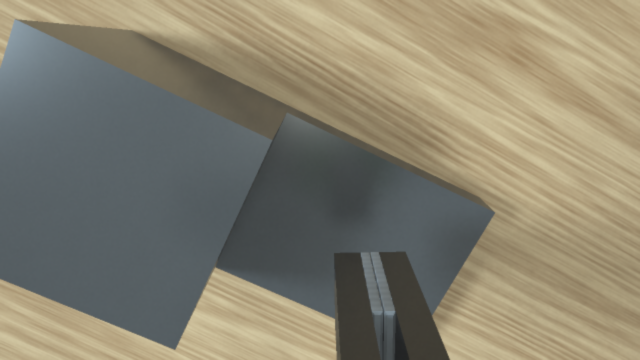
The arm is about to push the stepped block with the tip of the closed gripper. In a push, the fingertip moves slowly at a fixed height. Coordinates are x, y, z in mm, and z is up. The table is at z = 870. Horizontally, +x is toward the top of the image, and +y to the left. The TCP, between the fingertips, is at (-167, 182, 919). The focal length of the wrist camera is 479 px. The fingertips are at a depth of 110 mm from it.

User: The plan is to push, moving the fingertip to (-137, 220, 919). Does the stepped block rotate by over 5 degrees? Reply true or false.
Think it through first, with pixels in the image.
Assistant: The push goes from (369, 288) to (193, 160).
In the image, it goes mostly left.
The center of mass is at (210, 186). Projected to the push's height, it's at (184, 218).
The push's line passes above the center of mass.
Pushing left, above the center of mass, turns it counterclockwise.
Answer: true

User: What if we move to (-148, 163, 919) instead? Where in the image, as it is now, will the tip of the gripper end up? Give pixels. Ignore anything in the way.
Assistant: (456, 211)

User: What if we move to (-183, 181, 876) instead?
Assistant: (357, 271)

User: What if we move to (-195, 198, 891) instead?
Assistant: (303, 326)

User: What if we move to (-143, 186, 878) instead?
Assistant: (344, 151)

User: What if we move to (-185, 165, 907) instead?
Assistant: (425, 329)

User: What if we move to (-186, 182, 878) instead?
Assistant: (355, 280)

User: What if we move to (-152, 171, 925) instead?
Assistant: (423, 238)

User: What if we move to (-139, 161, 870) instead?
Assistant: (424, 132)
